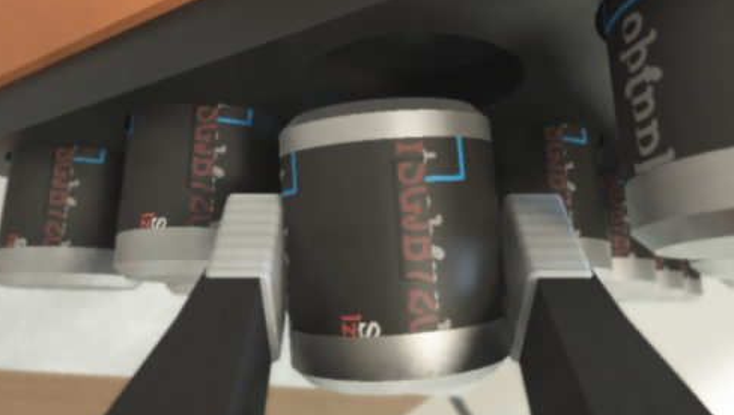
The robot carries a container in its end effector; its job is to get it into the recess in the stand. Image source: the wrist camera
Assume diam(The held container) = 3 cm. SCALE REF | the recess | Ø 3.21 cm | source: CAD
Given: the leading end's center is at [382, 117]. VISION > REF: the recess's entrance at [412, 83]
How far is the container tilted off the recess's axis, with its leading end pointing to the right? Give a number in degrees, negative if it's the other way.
-4
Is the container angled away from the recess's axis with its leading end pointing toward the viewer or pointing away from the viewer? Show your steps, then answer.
If it were straight, the container would be seen about 71° from end-on
It's seen about 80° from end-on
Its back end leans 80 - 71 = 9° away from the viewer, so its leading end points toward the viewer
=> toward
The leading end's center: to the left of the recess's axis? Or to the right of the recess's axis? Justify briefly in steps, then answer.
Leading end at [382, 117], recess at [412, 83]
Gap along the axis ≈ 5.4 mm
Pushed straight in, it lands at [382, 83]
Its miss has a component of 30.5 px to the left
Scale that way ≈ 6.79 px/mm
Offset = 30.5 / 6.79 = 4.5 mm
=> left
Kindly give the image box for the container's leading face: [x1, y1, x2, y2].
[293, 97, 472, 133]
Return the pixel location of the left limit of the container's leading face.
[294, 124]
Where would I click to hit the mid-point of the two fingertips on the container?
[392, 237]
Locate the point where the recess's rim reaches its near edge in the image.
[415, 32]
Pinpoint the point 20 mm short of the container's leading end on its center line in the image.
[393, 257]
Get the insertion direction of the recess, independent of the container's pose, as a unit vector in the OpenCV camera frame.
[0.00, -0.96, 0.28]
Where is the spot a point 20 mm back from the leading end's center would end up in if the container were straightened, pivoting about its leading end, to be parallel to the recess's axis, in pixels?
[383, 257]
